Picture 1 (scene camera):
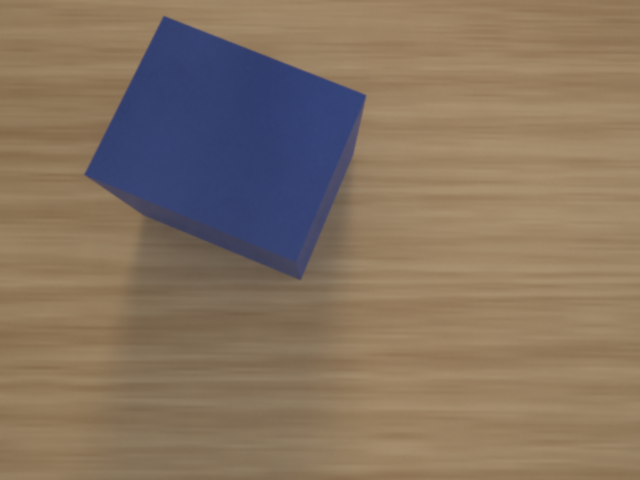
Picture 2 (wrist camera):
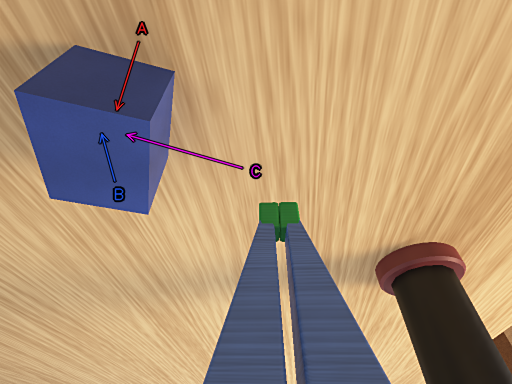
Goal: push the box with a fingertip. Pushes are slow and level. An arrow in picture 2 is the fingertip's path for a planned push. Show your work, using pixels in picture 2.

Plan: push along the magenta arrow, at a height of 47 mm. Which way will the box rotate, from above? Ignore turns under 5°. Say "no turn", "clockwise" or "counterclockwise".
Center of mass: (113, 133)
Path: (242, 167) to (127, 134)
Looking along the push, its line passes 16 mm right of the center of mass.
Pushing on the right turns it counterclockwise.
Answer: counterclockwise
